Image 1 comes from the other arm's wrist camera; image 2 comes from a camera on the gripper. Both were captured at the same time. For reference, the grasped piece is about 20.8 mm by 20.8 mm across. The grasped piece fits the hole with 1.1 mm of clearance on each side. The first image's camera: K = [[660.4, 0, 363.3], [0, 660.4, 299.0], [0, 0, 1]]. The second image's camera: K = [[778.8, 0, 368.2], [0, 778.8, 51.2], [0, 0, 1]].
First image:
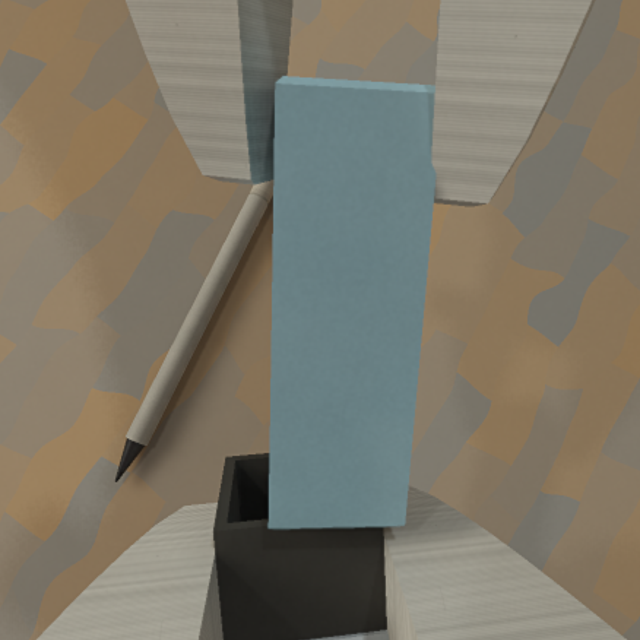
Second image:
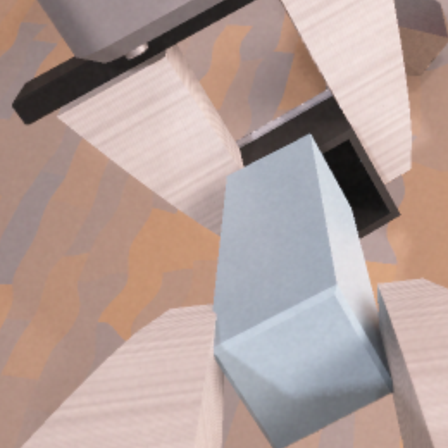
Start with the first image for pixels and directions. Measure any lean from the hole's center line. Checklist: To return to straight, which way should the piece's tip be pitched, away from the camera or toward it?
The tip should be pitched 6.2° toward the camera.

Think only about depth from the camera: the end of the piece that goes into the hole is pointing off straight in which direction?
Away from the camera

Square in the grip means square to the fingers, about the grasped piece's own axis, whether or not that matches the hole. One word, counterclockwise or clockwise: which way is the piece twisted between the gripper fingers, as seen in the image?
counterclockwise

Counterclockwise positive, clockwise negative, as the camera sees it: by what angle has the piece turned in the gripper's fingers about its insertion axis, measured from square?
22.8°

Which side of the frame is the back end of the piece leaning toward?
Right

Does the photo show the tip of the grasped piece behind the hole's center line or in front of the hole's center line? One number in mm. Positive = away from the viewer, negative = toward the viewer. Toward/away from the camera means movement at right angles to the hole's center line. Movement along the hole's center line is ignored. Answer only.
-8.3

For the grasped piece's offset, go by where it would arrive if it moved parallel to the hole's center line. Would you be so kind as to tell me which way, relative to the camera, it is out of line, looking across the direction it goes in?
Toward the camera
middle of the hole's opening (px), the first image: (296, 482)
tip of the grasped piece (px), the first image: (332, 492)
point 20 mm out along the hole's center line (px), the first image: (289, 376)
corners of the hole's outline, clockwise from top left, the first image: (235, 460), (353, 449), (369, 508), (226, 523)
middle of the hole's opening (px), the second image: (327, 201)
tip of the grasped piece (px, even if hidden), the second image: (290, 190)
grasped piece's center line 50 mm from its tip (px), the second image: (300, 315)
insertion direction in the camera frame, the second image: [-0.25, -0.29, 0.92]
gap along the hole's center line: 2.0 mm
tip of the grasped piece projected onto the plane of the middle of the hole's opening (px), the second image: (288, 186)
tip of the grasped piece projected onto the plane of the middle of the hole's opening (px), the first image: (333, 502)

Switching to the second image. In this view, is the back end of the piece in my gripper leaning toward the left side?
Yes

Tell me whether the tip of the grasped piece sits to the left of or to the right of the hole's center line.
left

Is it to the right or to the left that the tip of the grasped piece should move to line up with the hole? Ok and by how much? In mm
right, 7.1 mm
